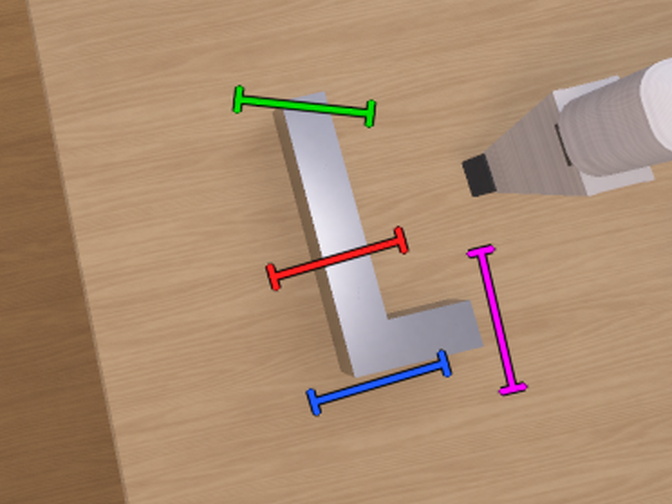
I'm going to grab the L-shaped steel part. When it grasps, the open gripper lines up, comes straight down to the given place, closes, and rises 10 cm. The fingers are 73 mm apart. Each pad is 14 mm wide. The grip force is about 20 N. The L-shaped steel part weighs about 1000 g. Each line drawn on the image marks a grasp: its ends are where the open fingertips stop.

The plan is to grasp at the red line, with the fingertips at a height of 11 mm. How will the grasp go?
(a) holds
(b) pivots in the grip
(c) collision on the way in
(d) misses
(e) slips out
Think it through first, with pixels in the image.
Open fingertips: (273, 277) and (401, 240)
Way in: clear.
The fingers overlap it by 18 mm from their tips.
Width at the pads: 24 mm
Once gripped, the pads press on it head-on.
Weight: about 1000 g
Center of mass: (353, 254), 7 mm horizontally from the middle of where it's gripped
The pads can hold that.
Answer: a
